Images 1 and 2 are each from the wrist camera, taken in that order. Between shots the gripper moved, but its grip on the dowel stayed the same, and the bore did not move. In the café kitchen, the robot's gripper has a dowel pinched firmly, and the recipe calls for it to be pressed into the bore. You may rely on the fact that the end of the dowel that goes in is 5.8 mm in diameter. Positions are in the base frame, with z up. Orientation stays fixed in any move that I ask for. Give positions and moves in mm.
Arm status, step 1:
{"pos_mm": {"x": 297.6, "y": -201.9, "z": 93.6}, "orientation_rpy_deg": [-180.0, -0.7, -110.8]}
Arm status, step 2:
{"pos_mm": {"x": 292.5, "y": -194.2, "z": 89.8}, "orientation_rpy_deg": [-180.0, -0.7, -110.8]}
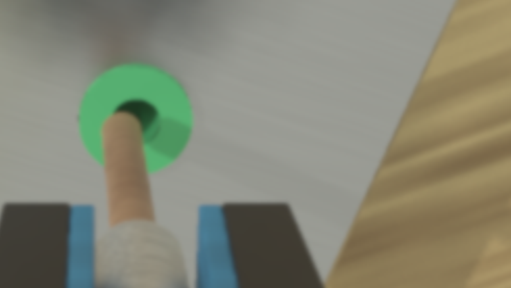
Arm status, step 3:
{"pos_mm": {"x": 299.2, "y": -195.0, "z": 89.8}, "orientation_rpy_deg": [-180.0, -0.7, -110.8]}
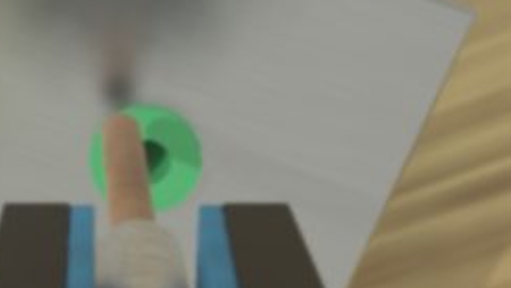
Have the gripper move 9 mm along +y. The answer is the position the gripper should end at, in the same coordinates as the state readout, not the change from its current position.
{"x": 299.2, "y": -186.0, "z": 89.8}
